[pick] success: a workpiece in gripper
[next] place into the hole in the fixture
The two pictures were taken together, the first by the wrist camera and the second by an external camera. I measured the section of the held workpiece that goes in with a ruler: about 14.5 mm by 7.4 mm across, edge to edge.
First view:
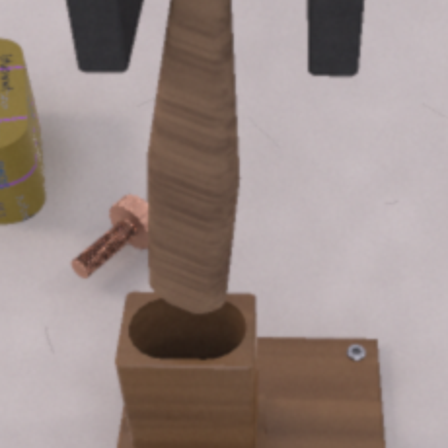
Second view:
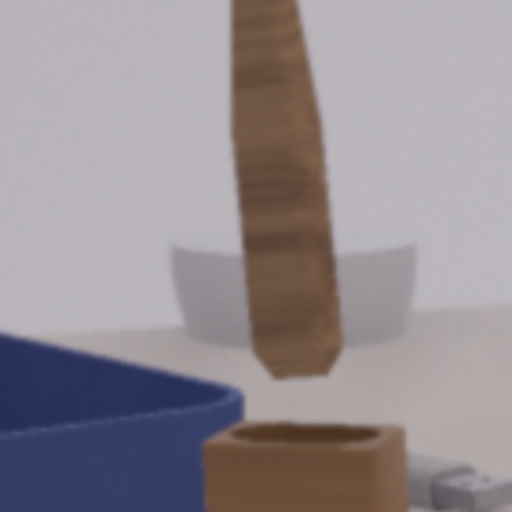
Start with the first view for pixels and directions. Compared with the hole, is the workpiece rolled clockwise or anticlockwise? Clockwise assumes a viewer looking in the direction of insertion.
clockwise

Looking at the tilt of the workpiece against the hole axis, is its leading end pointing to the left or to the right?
left

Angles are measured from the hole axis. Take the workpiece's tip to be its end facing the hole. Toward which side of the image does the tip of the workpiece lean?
Left

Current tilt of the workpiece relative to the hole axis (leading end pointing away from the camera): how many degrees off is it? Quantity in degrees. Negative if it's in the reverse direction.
8

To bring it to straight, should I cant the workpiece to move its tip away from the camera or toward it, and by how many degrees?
Tip toward the camera, 8°
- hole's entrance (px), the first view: [187, 327]
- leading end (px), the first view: [187, 299]
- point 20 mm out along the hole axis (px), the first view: [179, 254]
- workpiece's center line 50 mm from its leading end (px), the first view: [196, 99]
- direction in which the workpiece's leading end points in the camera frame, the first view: [-0.11, 0.57, 0.82]
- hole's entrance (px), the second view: [306, 433]
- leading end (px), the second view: [301, 378]
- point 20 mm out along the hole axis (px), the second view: [300, 297]
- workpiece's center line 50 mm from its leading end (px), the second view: [266, 28]
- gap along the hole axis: 8.2 mm
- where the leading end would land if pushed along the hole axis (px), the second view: [303, 433]
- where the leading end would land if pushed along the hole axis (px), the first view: [190, 327]
